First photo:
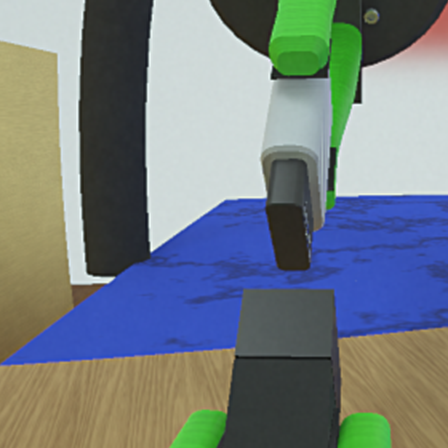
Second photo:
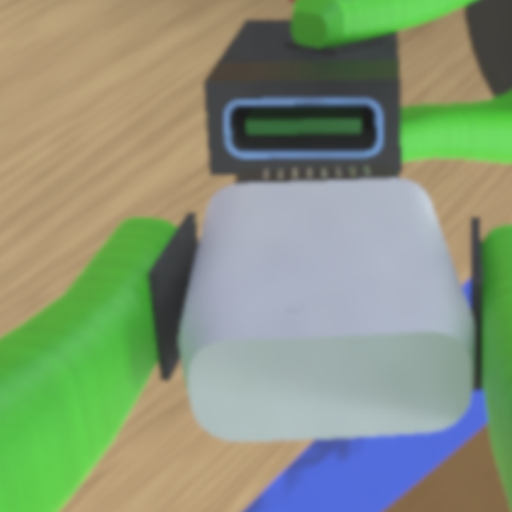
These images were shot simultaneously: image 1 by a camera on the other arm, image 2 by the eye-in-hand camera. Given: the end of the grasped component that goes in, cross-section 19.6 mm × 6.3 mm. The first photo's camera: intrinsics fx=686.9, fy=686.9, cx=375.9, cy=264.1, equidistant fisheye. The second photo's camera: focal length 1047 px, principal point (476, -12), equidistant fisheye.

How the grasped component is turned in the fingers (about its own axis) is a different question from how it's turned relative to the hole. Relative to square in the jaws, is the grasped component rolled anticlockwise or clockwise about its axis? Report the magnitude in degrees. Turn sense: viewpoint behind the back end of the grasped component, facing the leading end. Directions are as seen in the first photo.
0 degrees
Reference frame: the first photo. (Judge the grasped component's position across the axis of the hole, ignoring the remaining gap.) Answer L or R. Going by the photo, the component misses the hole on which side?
L
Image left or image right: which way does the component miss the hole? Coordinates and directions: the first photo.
Image left
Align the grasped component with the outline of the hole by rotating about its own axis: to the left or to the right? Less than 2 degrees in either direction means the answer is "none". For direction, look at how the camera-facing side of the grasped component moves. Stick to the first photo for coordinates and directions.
none
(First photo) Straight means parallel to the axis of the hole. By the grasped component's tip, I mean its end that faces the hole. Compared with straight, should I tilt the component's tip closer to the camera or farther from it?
Closer to the camera.
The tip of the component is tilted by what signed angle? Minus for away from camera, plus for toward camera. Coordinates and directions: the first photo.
-5°
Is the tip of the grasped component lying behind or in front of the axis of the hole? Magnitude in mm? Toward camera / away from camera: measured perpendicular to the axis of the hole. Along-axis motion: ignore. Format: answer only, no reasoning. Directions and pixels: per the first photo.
2.6 mm in front
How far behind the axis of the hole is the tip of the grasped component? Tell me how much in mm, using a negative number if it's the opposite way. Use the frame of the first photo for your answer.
-2.6
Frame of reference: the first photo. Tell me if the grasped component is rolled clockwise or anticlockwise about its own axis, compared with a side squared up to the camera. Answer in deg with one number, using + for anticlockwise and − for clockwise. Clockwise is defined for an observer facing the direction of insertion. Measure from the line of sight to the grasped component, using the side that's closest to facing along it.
-9
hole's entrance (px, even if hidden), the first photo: (296, 338)
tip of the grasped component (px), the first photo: (288, 240)
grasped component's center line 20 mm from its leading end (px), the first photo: (297, 156)
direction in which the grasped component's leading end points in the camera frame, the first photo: [-0.01, 0.82, -0.57]
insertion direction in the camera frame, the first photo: [0.00, 0.78, -0.63]
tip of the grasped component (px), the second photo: (317, 192)
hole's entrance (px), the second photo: (303, 128)
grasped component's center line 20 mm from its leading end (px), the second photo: (321, 258)
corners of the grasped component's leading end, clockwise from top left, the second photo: (233, 169), (398, 164), (399, 213), (237, 219)
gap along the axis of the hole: 18.4 mm
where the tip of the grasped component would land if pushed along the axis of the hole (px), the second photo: (325, 145)
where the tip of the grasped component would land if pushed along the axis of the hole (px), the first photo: (279, 328)
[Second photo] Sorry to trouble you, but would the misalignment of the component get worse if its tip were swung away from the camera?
Yes
